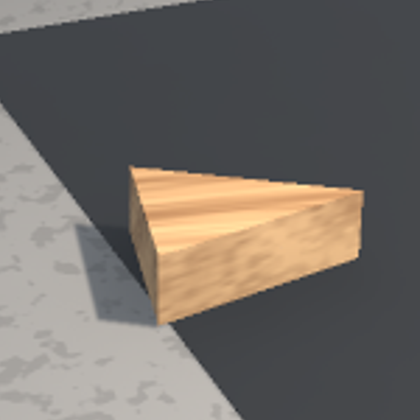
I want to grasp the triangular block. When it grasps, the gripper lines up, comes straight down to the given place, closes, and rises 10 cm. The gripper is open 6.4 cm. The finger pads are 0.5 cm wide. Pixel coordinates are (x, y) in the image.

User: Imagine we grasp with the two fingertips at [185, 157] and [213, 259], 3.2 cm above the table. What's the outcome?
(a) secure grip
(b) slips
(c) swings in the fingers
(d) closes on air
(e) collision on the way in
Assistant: d
